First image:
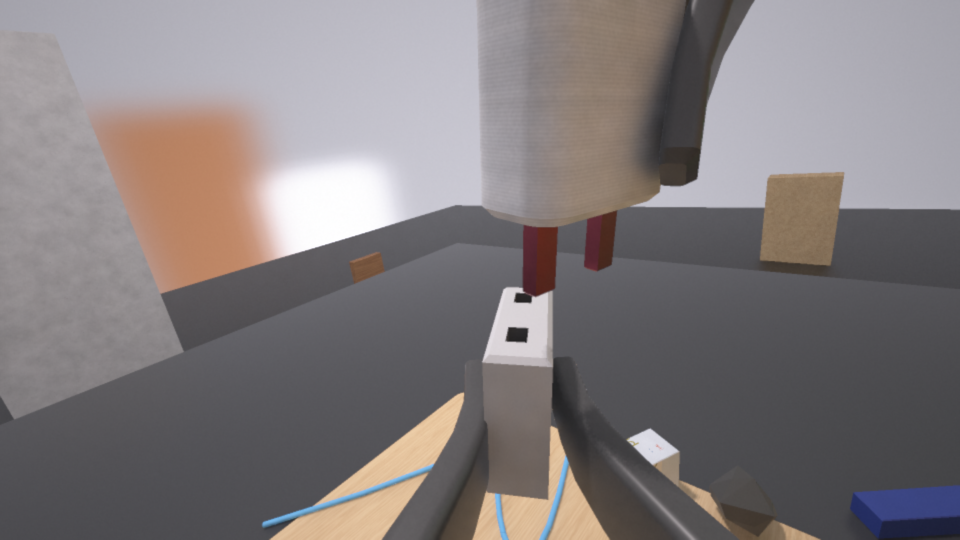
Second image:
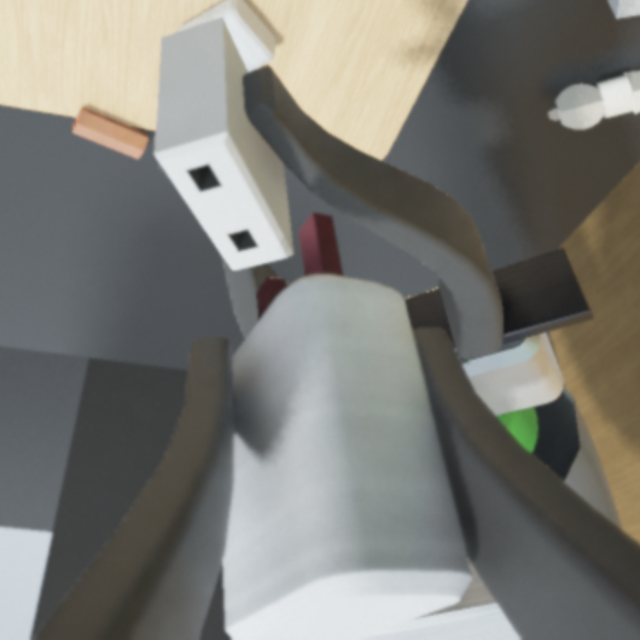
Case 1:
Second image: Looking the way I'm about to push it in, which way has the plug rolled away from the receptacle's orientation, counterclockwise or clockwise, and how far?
Clockwise, 41°.

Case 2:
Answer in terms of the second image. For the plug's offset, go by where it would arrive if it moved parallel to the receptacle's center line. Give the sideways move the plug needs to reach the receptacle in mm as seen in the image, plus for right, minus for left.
-12.7 mm

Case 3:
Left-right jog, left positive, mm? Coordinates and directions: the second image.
12.7 mm

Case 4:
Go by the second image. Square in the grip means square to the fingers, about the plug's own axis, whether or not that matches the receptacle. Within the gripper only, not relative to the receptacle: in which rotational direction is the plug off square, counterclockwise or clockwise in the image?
Clockwise

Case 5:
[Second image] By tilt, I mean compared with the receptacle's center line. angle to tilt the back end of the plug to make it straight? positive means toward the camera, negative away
+2°
